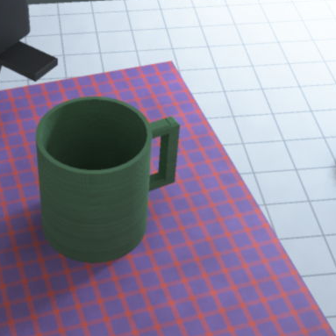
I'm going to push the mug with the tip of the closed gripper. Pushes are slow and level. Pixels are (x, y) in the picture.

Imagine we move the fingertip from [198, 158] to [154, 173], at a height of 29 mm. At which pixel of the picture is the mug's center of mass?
[101, 184]

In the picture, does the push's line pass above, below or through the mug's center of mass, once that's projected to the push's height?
Through it

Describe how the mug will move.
It slides along with almost no turn.
